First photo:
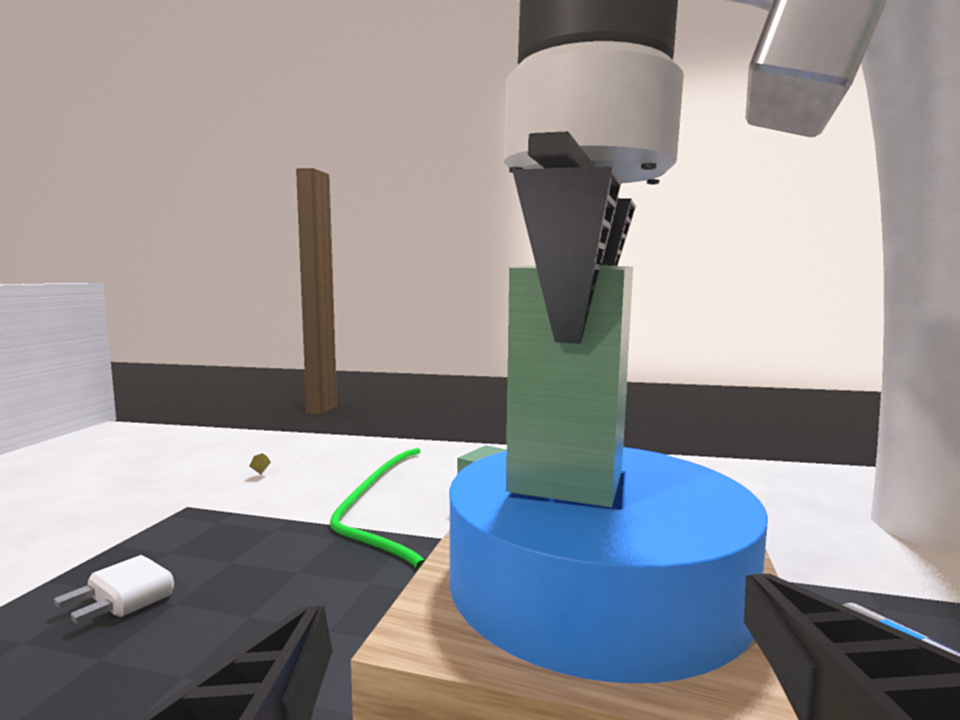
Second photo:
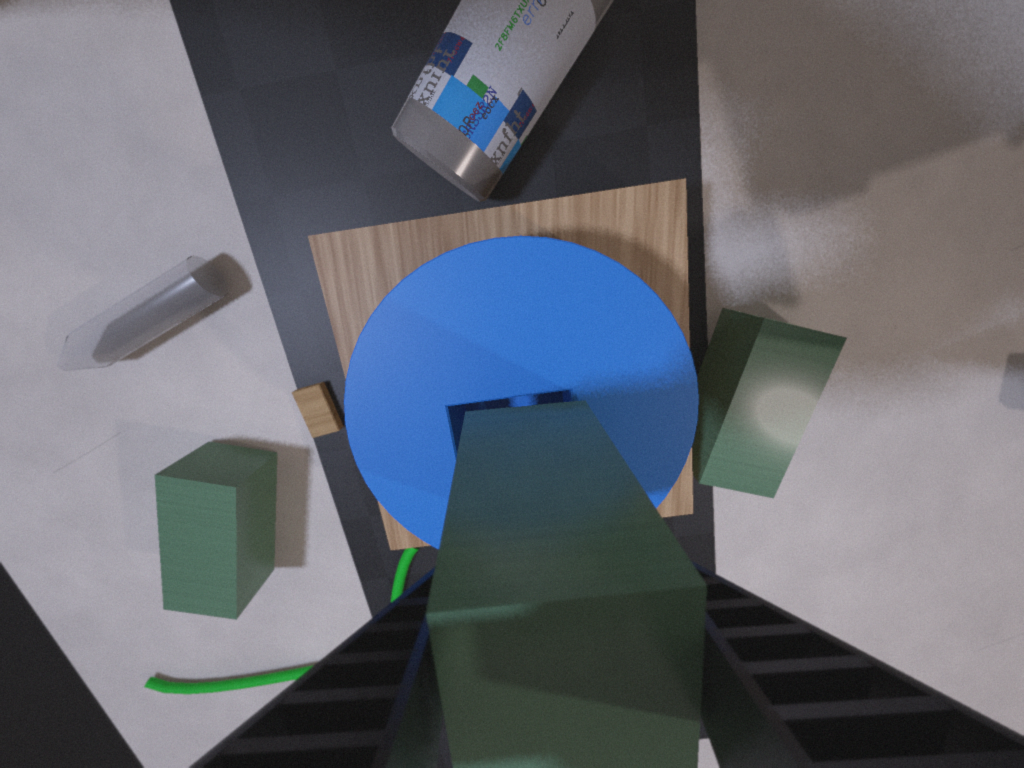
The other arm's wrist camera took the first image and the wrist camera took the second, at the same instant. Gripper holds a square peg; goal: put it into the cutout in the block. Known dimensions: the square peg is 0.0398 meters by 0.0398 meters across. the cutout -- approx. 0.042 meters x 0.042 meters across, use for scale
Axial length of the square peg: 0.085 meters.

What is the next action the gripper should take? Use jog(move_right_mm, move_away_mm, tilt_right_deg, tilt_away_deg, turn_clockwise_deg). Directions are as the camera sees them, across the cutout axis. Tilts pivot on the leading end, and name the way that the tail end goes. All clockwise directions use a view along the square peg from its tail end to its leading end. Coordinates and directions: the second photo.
jog(-4.3, -0.8, -2, 1, -3)
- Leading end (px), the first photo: (566, 479)
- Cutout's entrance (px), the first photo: (570, 483)
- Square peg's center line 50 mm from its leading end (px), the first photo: (571, 357)
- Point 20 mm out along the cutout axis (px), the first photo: (572, 436)
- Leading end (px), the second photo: (529, 460)
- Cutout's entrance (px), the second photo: (517, 454)
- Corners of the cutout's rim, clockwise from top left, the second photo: (447, 406), (570, 390), (582, 499), (468, 513)
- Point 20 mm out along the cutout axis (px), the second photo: (518, 484)
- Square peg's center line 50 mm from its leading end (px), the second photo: (547, 556)
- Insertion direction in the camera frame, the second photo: [0.00, -0.29, 0.96]
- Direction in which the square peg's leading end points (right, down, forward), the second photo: [-0.04, -0.27, 0.96]
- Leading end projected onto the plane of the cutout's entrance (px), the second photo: (529, 456)
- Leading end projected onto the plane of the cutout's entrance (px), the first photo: (566, 486)
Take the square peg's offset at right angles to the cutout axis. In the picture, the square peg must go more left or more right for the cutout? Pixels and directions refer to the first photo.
More right
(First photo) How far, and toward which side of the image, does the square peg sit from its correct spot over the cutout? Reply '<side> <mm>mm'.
left 1.6mm
